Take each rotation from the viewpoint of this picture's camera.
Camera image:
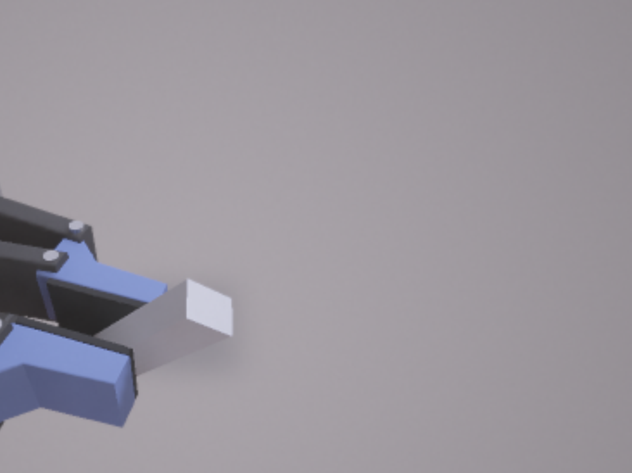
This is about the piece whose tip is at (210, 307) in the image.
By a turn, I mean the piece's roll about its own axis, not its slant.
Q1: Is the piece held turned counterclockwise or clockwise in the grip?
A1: counterclockwise
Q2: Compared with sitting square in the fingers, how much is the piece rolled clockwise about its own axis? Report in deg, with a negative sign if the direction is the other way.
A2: -22
